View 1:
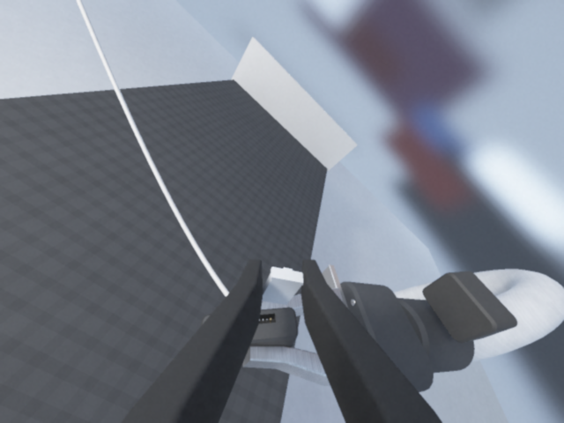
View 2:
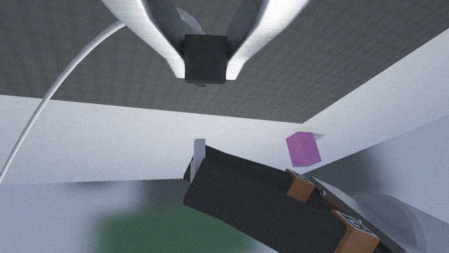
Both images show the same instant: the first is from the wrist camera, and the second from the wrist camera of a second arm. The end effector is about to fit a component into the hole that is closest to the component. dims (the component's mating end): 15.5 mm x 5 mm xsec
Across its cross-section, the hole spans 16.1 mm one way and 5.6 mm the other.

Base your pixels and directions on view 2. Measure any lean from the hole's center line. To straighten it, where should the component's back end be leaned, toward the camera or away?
It should be leaned away from the camera.
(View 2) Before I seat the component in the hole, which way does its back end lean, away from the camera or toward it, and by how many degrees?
Toward the camera, by 15 degrees.
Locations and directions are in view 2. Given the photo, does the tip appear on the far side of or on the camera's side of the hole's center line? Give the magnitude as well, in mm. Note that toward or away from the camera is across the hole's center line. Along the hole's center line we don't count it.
Camera's side, 6 mm
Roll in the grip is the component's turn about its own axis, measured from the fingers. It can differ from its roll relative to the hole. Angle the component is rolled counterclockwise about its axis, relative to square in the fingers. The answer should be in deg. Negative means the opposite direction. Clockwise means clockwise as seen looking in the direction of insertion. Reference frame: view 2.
0
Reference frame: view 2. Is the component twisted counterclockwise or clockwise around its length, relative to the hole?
Clockwise
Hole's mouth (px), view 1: [263, 318]
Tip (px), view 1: [273, 298]
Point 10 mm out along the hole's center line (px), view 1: [263, 312]
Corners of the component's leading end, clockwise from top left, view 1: [260, 292], [286, 296], [286, 305], [259, 300]
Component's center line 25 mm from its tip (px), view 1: [288, 275]
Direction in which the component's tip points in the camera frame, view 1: [-0.32, 0.72, 0.61]
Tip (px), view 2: [199, 139]
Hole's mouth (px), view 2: [200, 85]
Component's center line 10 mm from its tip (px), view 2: [198, 158]
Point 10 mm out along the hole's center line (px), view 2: [200, 103]
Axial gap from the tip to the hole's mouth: 29 mm
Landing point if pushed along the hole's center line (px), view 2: [199, 84]
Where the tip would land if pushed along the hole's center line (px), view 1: [271, 318]
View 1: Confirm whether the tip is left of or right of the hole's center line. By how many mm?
Right, 5 mm
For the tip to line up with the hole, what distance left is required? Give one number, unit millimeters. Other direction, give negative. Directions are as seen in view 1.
5
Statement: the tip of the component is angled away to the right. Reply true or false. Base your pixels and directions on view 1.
false
